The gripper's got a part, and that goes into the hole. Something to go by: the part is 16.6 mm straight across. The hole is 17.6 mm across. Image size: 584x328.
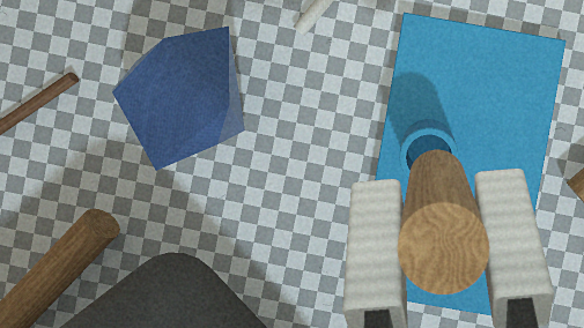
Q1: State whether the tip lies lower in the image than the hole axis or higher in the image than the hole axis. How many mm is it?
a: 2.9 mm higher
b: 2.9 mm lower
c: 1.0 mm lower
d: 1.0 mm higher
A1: a
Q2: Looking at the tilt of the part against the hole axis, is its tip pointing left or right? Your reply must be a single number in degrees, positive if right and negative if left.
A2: 1
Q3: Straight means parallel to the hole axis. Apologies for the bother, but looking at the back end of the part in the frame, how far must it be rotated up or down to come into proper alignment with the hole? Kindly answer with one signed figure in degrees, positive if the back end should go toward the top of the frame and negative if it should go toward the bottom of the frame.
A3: -2°
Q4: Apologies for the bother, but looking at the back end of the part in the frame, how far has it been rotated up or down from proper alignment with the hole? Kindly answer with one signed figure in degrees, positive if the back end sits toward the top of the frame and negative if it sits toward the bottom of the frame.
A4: +2°
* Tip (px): (437, 177)
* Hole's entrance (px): (429, 157)
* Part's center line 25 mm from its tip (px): (438, 197)
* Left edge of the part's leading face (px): (409, 177)
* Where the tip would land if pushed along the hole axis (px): (433, 149)
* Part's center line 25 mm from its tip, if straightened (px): (440, 201)
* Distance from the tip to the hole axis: 3.3 mm
